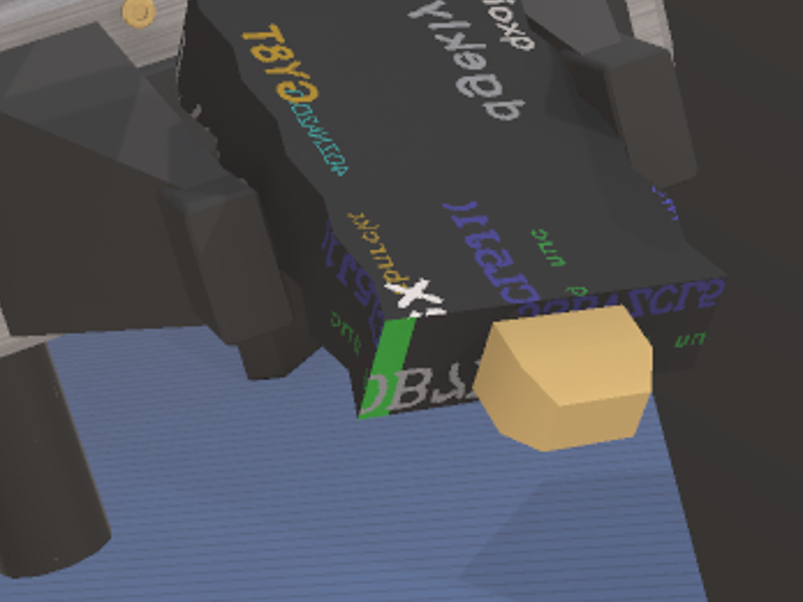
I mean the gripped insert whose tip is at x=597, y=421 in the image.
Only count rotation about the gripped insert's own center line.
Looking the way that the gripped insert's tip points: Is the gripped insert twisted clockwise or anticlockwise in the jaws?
Anticlockwise
